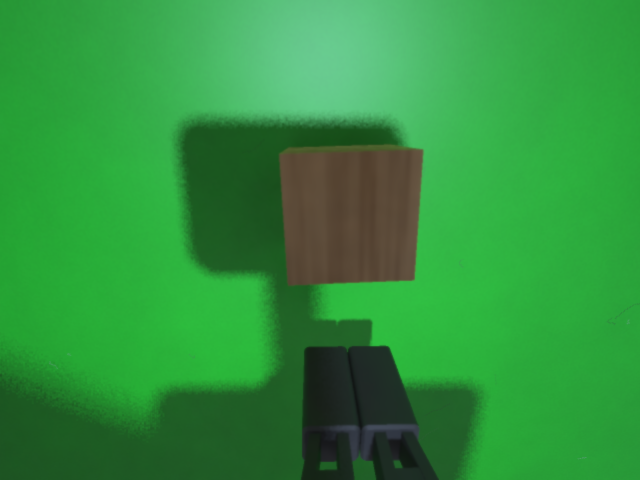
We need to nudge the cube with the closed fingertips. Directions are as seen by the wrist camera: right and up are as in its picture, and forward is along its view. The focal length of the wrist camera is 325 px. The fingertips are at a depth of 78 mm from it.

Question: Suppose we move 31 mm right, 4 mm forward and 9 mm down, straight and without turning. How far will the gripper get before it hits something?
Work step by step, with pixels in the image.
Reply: Path of the gripper's tip: [346, 359] to [466, 388]
Height above the table: 19 mm to 19 mm
Nothing is in the way.
Answer: All the way

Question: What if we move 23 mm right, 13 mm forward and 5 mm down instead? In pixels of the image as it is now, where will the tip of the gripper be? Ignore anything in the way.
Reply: [423, 359]

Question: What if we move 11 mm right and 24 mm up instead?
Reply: [392, 260]
